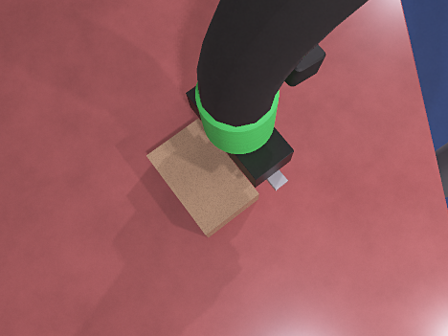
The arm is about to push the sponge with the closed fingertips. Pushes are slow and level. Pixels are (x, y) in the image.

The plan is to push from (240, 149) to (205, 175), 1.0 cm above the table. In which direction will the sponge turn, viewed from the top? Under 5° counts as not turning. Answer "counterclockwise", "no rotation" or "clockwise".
no rotation
